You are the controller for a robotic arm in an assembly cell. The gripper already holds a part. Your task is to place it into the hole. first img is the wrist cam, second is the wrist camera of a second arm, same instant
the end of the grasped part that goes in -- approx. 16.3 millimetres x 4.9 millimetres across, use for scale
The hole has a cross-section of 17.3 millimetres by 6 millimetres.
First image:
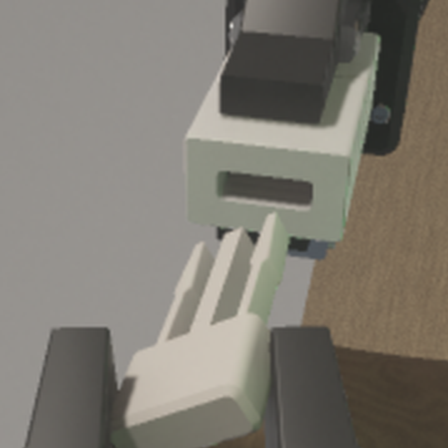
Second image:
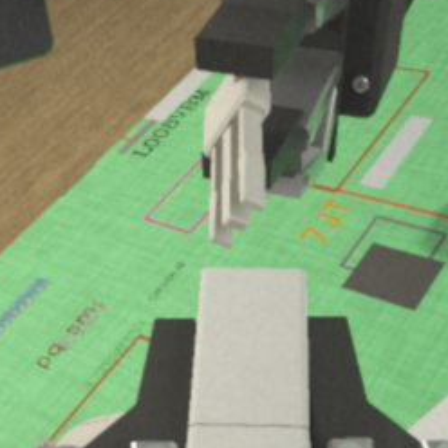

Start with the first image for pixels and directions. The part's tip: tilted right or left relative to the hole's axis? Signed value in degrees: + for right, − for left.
-1
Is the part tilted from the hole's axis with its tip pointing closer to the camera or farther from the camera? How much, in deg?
3° farther
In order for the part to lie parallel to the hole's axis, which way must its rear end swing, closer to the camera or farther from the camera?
Farther
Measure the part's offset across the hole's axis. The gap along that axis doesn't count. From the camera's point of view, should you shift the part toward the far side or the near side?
The far side
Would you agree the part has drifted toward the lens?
Yes
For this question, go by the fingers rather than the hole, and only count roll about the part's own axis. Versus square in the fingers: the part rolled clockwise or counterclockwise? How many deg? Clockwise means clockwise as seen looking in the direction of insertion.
30° counterclockwise
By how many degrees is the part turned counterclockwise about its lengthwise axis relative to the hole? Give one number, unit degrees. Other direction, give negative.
31
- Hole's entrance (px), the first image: (264, 190)
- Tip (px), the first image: (242, 241)
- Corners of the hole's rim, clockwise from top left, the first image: (216, 170), (313, 181), (311, 211), (216, 199)
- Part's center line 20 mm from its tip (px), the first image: (217, 314)
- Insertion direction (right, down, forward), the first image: [0.23, -0.65, 0.72]
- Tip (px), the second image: (236, 225)
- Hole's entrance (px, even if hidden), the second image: (254, 315)
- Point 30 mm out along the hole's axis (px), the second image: (257, 198)
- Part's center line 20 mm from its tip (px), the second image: (236, 159)
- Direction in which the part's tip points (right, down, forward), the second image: [0.02, 0.84, -0.54]
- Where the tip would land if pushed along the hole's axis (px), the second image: (231, 316)
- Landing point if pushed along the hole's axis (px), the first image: (268, 169)
